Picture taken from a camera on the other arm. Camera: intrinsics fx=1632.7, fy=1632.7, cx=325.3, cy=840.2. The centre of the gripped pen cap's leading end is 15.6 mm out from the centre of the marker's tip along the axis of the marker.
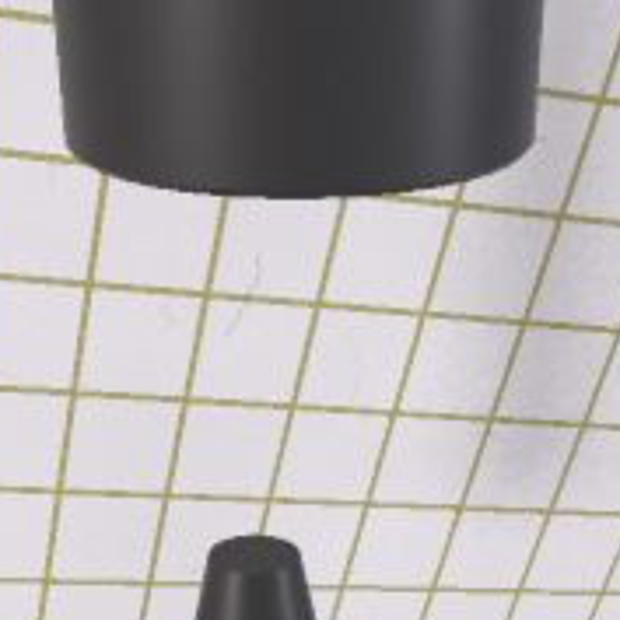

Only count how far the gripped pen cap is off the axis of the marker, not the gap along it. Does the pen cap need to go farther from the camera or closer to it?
Closer to the camera, by 2 mm.

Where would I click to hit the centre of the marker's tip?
[254, 553]

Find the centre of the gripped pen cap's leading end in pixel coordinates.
[299, 142]

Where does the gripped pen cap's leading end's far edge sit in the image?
[296, 95]

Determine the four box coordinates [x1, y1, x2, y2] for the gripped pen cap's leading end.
[66, 95, 531, 201]

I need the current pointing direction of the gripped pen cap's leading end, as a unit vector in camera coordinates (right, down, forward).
[0.00, 0.82, 0.58]

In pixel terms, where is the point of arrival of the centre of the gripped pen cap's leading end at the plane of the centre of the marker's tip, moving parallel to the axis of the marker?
[299, 531]

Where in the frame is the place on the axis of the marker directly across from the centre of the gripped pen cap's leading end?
[247, 155]

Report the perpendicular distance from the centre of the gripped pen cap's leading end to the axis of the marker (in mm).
3
